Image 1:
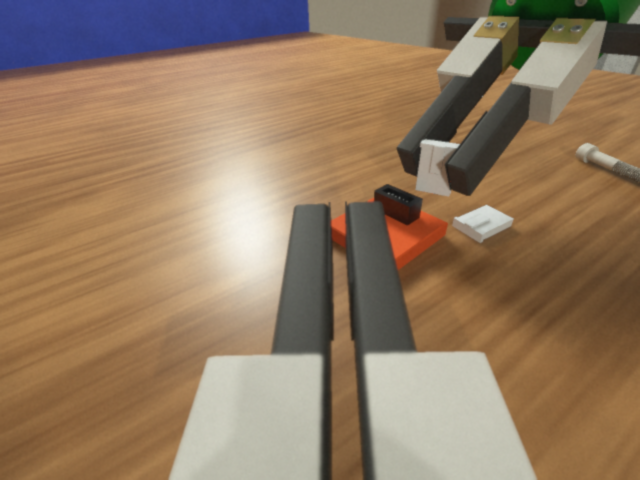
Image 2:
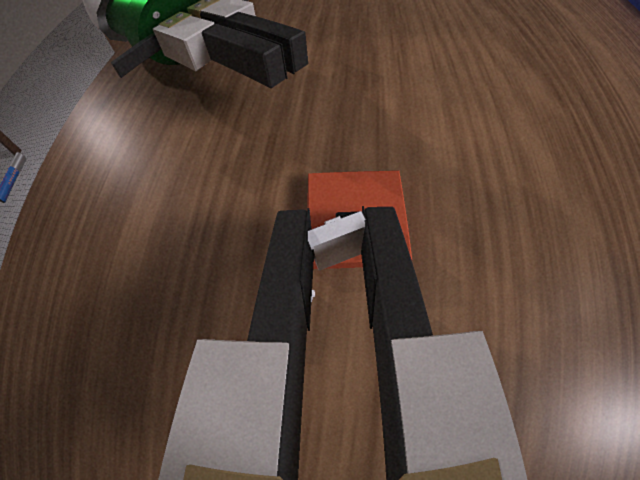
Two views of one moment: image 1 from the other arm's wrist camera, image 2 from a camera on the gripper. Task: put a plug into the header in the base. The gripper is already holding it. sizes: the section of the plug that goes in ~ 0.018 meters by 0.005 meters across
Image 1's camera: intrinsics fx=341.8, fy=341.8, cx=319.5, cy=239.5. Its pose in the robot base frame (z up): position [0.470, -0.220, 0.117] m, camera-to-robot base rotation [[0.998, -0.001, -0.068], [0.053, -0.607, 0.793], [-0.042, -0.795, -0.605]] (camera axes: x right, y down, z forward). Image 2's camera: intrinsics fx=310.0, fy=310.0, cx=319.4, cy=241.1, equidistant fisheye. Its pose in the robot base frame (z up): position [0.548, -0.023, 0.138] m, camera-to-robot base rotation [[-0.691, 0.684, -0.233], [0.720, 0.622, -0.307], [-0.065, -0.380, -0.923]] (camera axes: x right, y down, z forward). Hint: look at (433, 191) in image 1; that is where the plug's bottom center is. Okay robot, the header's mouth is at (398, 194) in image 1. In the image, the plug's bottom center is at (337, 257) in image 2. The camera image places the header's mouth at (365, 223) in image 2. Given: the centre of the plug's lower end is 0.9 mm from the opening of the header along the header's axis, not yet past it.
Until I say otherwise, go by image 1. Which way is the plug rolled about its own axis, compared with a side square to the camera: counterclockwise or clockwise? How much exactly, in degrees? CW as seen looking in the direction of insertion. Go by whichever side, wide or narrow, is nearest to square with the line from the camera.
Clockwise, 9 degrees

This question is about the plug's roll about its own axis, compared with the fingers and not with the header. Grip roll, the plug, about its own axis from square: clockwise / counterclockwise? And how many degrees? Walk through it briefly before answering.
Across its bottom, its midline runs from (416, 188) to (449, 194)
Square in the fingers, that would run from (419, 186) to (447, 197)
So it's rolled about 20° counterclockwise
Answer: Counterclockwise, 20 degrees

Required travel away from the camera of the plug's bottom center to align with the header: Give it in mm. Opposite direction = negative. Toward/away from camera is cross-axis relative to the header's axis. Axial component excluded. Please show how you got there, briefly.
Image 1: bottom at (433, 191), header at (398, 194)
Image 2: bottom at (337, 257), header at (365, 223)
Let g be the gap along the axis, d the offset away from image 1's camera, and s the offset to the right in image 1
s ≈ 18.2 mm
In image 1 it looks 3.2 mm out along the axis: 0.87 g + 0.49 d - 0.03 s = 3.2
In image 2 it looks -14.9 mm out along the axis: 0.44 g - 0.64 d - 0.63 s = -14.9
Solving: g = 0.9 mm, d = 6.0 mm
Answer: -6.0

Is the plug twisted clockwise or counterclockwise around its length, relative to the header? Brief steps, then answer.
Across its bottom, its midline runs from (416, 188) to (449, 194)
Matched to the header, that would run from (419, 186) to (447, 197)
So it's rolled about 20° counterclockwise
Answer: Counterclockwise
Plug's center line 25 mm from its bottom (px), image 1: (440, 147)
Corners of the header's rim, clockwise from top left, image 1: (381, 190), (388, 187), (415, 198), (408, 202)
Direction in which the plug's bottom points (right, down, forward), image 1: [0.04, 0.80, 0.61]
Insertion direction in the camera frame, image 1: [0.04, 0.80, 0.61]
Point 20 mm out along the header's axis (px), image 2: (369, 199)
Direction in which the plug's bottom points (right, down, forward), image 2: [0.06, 0.38, 0.92]
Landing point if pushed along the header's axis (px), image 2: (337, 258)
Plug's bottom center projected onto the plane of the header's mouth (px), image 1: (432, 192)

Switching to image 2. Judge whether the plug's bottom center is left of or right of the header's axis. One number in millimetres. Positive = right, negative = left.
-10.3

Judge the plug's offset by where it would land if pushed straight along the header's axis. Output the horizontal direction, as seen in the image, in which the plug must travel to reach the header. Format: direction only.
right
